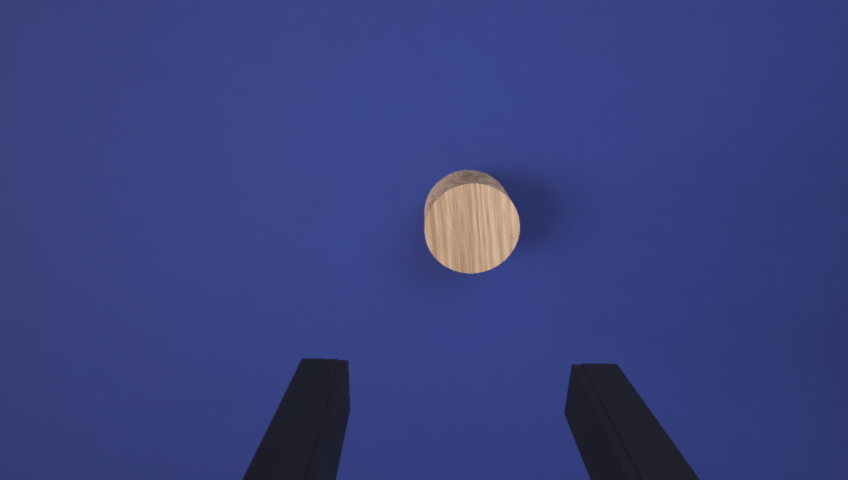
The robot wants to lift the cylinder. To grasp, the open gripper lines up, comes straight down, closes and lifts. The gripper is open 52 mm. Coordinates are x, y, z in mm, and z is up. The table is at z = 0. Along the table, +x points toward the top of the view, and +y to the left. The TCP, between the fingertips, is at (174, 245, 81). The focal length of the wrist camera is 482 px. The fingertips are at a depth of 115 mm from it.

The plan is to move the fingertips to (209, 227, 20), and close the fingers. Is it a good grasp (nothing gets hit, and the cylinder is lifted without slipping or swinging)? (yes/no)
no

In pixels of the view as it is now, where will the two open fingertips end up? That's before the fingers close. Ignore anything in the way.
(425, 180) and (582, 183)

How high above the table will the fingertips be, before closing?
20 mm

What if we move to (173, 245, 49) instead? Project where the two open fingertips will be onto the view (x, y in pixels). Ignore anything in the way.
(364, 319) and (537, 323)

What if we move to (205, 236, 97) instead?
(378, 300) and (659, 305)

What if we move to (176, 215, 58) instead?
(466, 325) and (649, 329)

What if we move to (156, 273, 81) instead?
(240, 445) and (446, 449)

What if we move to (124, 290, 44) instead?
(241, 436) and (391, 438)

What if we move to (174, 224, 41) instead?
(432, 304) and (597, 307)
